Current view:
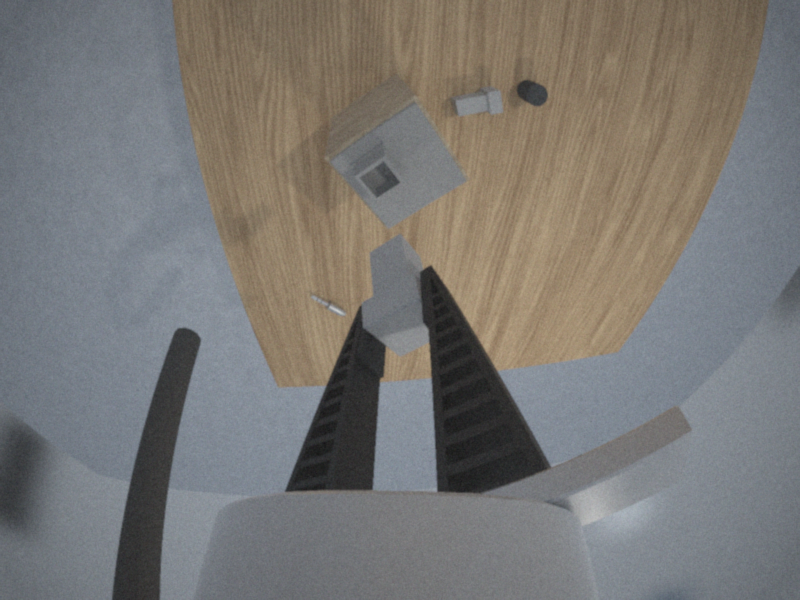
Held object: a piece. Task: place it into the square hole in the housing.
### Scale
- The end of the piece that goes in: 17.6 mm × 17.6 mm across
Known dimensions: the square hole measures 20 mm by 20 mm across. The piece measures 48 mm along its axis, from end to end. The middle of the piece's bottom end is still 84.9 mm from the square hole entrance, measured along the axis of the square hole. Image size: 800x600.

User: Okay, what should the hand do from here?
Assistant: Shift the piece 1.0 mm left. Then push it straight in.
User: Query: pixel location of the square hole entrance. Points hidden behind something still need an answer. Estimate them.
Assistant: (380, 180)
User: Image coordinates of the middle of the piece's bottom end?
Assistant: (395, 254)
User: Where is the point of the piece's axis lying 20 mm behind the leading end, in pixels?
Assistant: (400, 282)
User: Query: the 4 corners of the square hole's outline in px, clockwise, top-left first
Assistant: (359, 177), (383, 161), (400, 182), (376, 198)
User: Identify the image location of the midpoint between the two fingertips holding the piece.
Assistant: (403, 298)
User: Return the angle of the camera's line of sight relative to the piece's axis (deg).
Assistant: 38°
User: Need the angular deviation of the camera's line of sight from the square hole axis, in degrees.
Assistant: 25°
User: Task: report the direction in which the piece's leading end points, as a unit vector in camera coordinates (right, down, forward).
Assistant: [-0.12, -0.70, 0.70]
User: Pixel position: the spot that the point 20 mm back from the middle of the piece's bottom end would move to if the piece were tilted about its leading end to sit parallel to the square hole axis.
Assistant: (400, 282)
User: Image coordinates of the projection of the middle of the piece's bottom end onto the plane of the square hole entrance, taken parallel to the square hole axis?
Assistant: (381, 179)
